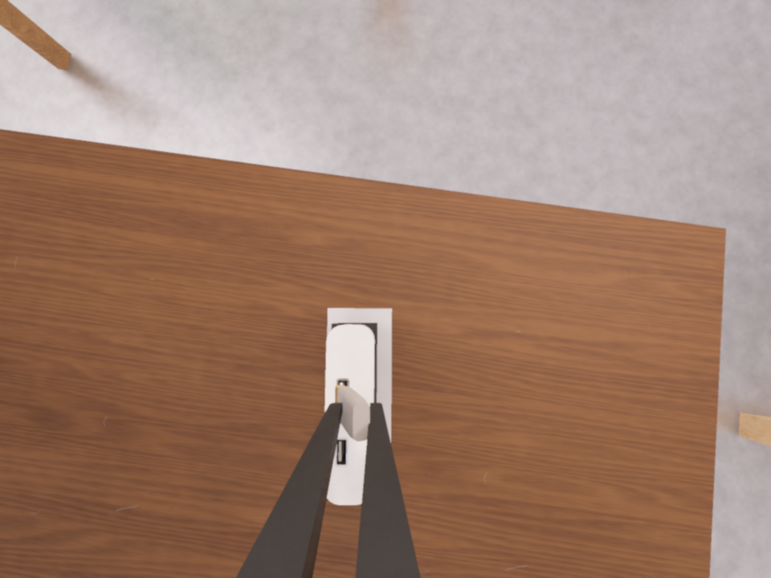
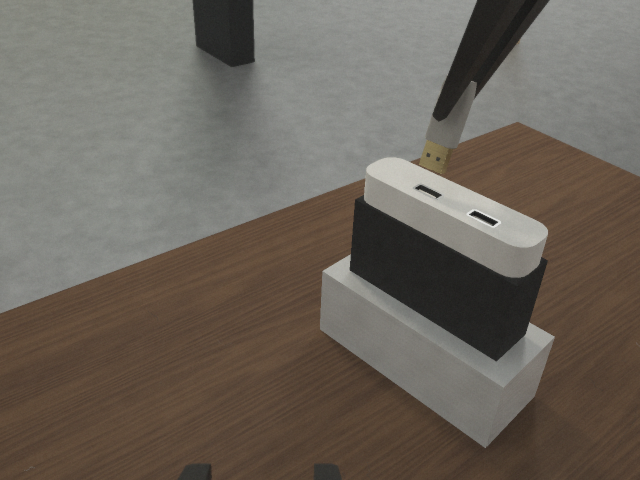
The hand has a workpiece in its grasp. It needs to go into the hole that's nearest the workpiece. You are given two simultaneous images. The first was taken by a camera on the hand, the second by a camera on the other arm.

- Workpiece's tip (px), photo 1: (339, 397)
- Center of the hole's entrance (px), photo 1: (342, 392)
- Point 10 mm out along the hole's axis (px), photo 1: (339, 397)
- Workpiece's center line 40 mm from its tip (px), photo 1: (360, 421)
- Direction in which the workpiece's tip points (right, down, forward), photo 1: [-0.33, 0.10, 0.94]
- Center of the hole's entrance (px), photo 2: (428, 191)
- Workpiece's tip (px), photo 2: (431, 169)
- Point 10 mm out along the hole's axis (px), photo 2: (431, 172)
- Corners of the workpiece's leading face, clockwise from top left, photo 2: (418, 164), (423, 164), (445, 173), (440, 174)
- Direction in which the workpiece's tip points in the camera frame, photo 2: [-0.26, 0.90, 0.35]
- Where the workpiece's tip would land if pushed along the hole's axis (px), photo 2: (428, 191)
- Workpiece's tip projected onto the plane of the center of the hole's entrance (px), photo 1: (342, 392)
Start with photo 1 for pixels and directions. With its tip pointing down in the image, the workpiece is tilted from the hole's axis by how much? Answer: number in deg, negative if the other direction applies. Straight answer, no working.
1
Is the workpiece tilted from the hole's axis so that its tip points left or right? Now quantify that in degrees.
Left, 19°
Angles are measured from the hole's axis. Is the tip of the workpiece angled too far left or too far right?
Too far left
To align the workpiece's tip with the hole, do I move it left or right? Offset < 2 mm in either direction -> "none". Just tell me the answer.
none
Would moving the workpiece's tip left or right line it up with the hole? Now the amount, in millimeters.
0.0 mm
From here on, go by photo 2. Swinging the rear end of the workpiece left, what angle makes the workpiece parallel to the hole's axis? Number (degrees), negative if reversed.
10
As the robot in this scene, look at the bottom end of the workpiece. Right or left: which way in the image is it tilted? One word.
left
